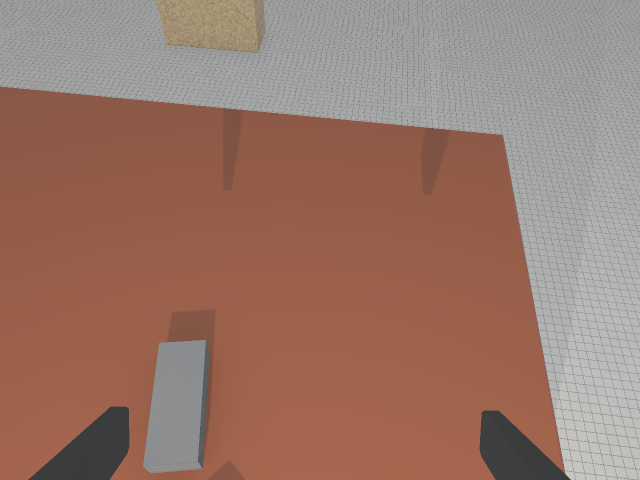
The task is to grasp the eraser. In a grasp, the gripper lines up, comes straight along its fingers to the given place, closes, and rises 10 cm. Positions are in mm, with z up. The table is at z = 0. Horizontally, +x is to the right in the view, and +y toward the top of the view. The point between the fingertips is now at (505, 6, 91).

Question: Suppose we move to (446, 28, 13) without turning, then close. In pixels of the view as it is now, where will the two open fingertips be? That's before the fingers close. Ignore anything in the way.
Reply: (55, 431) and (289, 433)

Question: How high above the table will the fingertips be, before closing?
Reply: 13 mm

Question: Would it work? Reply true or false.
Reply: true

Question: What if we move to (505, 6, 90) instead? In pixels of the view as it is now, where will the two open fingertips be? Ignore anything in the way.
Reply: (130, 428) and (479, 431)

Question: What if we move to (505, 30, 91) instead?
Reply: (146, 353) and (465, 357)
